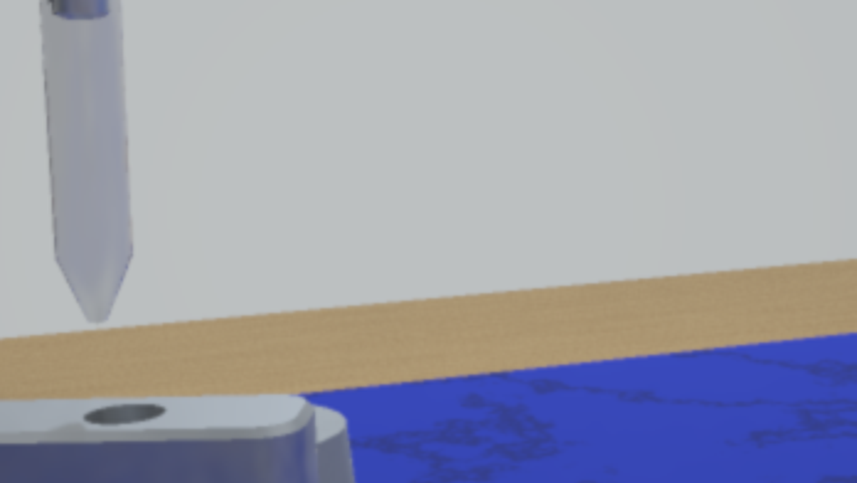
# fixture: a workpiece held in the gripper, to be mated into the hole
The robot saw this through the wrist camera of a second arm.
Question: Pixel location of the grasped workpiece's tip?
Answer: (97, 320)
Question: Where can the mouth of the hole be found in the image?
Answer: (124, 413)
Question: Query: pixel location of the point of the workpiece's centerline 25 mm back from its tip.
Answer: (91, 205)
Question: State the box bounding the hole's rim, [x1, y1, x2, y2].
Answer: [83, 403, 165, 424]
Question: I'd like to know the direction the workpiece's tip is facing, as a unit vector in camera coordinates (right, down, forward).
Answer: [-0.01, 0.96, 0.26]
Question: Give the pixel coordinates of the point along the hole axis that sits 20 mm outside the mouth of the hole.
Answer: (118, 318)
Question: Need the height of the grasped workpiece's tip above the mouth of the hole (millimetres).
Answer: 18.5 mm
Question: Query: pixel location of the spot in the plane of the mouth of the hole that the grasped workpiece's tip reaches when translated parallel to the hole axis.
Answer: (103, 406)
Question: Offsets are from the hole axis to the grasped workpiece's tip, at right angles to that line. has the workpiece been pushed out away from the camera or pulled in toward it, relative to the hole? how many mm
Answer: pushed out away from the camera, 8.5 mm
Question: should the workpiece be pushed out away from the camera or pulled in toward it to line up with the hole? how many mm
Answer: pulled in toward the camera, 8.5 mm
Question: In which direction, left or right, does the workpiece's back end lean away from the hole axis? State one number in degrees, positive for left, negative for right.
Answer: -1
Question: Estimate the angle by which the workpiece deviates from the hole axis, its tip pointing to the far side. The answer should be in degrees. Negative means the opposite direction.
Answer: 10
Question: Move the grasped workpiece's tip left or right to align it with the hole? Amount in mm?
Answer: right, 4.2 mm
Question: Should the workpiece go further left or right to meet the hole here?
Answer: right
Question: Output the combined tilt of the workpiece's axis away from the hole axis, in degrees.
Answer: 10 degrees
